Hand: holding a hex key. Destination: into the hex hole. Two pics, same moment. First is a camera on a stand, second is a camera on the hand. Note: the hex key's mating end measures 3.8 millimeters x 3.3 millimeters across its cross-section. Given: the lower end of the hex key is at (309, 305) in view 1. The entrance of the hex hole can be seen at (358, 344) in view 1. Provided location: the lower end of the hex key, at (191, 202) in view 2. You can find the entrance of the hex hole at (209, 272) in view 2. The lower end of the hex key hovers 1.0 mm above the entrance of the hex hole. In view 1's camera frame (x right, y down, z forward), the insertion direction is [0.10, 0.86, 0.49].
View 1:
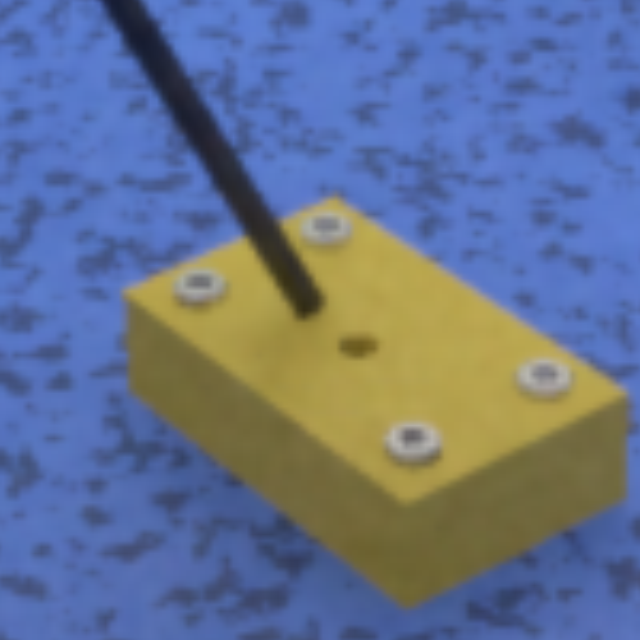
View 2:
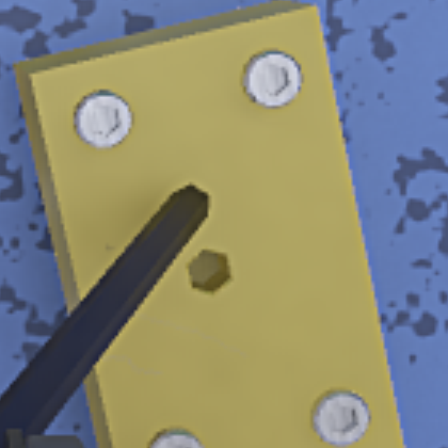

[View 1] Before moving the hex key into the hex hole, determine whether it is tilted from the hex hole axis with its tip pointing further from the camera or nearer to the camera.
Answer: further
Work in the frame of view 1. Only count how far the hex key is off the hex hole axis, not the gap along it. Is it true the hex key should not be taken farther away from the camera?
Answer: Yes
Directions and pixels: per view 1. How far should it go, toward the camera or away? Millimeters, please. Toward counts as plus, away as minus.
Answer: +5.2 mm
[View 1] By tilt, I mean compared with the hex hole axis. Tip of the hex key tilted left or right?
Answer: Right
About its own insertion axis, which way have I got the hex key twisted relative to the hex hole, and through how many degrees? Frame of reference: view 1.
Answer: Clockwise, through 13 degrees.
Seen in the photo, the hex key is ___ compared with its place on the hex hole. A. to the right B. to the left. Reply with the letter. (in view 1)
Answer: B
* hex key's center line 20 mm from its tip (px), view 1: (234, 184)
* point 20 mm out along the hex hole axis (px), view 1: (354, 169)
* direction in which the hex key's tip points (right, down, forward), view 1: [0.44, 0.62, 0.65]
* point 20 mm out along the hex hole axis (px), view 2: (266, 318)
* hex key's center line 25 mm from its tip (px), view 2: (123, 288)
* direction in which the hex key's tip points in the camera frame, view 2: [0.40, -0.27, 0.88]
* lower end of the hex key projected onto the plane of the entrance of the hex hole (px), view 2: (188, 201)
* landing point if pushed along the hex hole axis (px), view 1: (309, 314)
